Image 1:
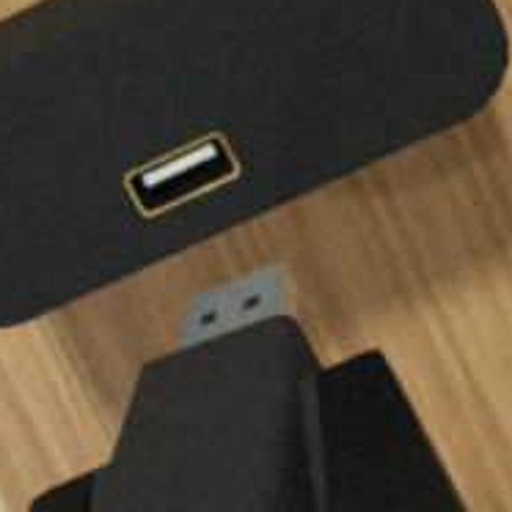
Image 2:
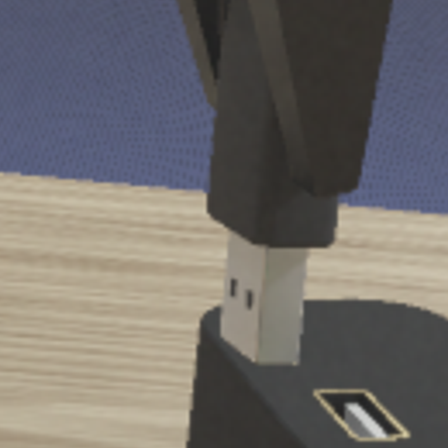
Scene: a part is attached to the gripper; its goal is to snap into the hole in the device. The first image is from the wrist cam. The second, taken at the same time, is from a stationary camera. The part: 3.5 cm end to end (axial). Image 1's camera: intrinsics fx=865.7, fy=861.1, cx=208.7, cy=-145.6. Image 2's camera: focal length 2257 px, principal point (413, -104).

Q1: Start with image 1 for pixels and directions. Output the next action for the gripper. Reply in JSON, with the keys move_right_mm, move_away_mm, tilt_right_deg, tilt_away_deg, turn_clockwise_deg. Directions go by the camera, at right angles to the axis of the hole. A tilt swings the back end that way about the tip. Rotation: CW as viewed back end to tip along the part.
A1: {"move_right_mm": -9.0, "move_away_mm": -9.3, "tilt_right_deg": 6, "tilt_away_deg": -3, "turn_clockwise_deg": 0}
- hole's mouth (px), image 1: (181, 174)
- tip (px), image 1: (246, 294)
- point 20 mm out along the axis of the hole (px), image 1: (163, 271)
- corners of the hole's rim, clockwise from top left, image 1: (126, 178), (217, 134), (237, 171), (146, 214)
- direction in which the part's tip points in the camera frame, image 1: [0.17, -0.15, 0.97]
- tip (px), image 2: (257, 350)
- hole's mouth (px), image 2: (360, 414)
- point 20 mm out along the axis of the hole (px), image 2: (381, 227)
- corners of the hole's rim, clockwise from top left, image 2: (316, 392), (362, 391), (406, 436), (357, 438)
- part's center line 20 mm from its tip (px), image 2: (275, 151)
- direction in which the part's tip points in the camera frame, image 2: [-0.09, 1.00, 0.02]
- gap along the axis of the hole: 8 mm
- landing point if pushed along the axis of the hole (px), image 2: (249, 426)
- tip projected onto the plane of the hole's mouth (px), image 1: (247, 254)

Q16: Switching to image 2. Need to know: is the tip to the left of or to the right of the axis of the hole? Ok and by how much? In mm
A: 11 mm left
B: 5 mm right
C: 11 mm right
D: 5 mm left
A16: A

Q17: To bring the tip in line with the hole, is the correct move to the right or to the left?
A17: right

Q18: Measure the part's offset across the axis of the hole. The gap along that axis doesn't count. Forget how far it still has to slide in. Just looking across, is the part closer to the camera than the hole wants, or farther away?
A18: closer

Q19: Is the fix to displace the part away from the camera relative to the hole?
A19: Yes
